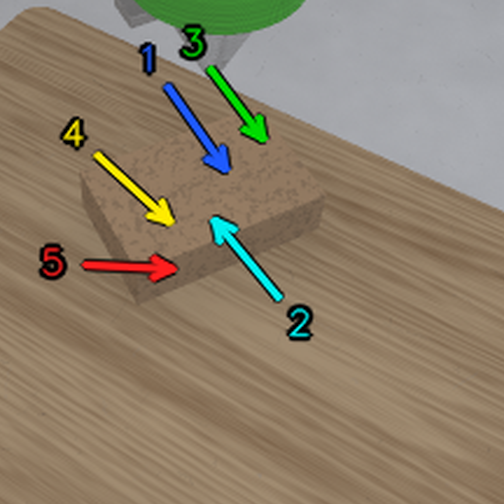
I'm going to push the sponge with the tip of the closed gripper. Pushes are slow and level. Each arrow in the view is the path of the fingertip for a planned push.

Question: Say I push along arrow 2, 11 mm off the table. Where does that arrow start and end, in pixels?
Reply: From (278, 297) to (215, 220)

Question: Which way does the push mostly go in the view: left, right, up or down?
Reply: up

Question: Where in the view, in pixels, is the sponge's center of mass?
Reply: (200, 200)

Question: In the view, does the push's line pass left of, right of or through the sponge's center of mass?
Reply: Through it

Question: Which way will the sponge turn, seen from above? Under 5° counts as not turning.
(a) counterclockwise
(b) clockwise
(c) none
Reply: c
